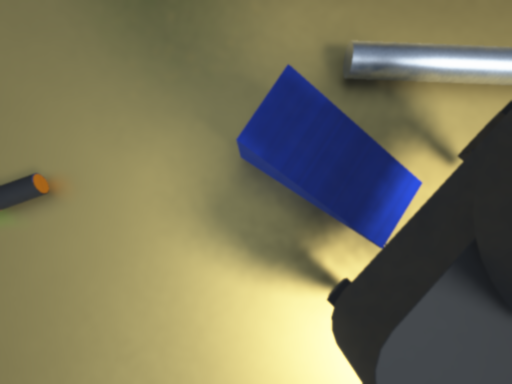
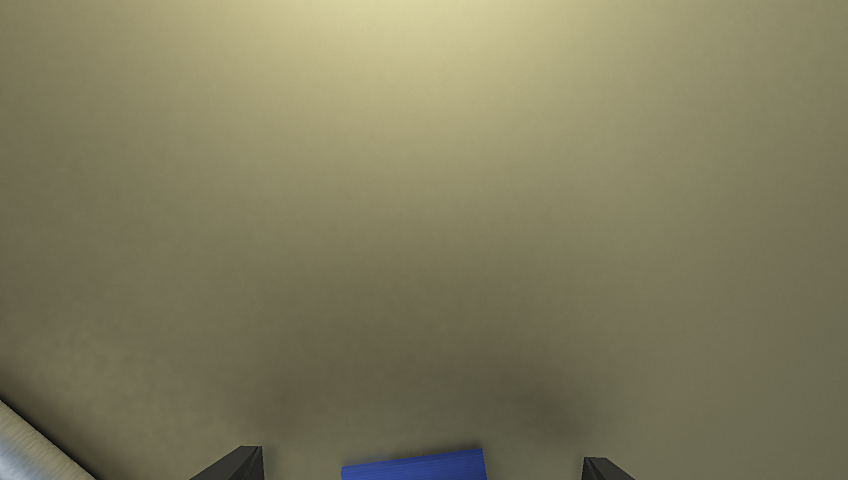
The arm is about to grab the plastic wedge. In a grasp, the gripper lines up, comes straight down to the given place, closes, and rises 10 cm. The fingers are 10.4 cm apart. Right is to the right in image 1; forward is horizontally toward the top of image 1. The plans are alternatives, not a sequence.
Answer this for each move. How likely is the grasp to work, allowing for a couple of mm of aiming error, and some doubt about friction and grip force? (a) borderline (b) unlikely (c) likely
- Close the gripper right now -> b
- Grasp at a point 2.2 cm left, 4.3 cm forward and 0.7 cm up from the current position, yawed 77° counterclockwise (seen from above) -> b
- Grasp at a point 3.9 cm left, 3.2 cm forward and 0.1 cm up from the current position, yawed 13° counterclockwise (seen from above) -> c
